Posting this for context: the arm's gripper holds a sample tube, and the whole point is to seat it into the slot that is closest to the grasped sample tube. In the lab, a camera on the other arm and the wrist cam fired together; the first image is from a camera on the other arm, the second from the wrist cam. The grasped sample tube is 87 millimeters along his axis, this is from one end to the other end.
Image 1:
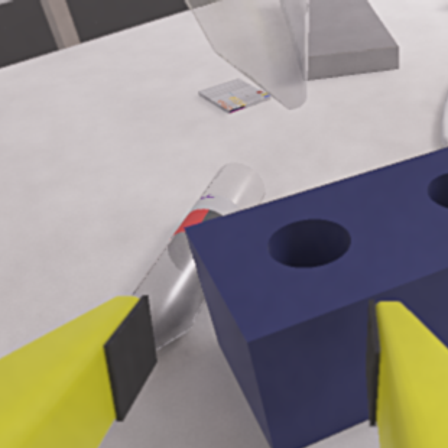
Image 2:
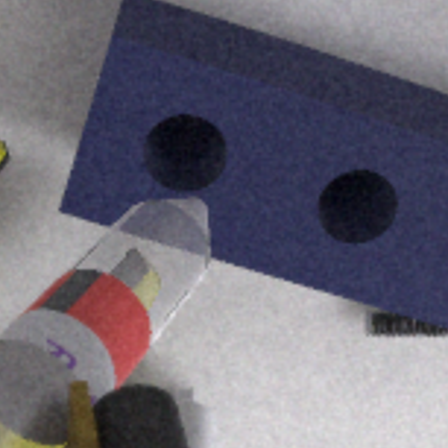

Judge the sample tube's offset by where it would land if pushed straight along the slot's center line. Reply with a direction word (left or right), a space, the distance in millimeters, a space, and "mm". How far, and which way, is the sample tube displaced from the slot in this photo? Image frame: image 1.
right 0.8 mm

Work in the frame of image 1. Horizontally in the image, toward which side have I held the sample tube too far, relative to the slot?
The right.

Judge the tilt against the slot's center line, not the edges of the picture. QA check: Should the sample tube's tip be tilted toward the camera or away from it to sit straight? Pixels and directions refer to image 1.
The tip should be tilted 12° toward the camera.

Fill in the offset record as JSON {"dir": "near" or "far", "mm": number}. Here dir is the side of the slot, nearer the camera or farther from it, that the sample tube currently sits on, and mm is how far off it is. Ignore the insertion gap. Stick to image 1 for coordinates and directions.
{"dir": "far", "mm": 3.6}

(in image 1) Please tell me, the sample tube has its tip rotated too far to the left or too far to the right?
Too far to the right.

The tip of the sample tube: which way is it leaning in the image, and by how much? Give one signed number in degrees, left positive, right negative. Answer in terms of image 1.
-17°

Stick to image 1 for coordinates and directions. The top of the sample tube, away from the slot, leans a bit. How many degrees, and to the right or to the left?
17° to the left
